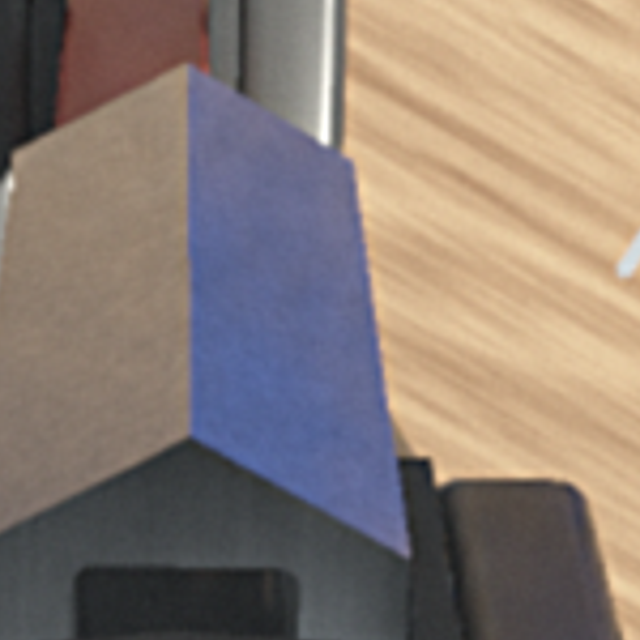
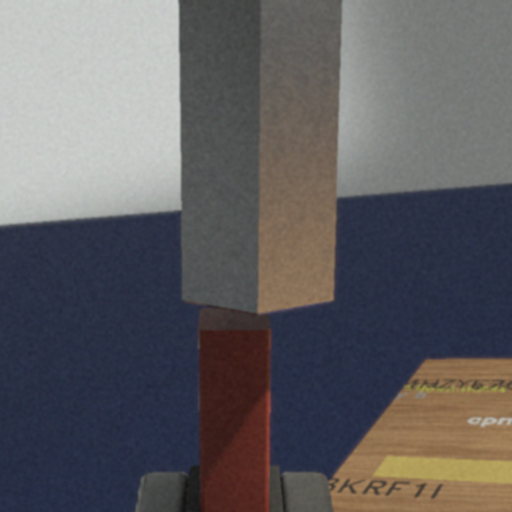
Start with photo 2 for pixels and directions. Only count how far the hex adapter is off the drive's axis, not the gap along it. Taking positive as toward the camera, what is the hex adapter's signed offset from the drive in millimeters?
-1.0 mm
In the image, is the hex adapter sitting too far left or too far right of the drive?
Right
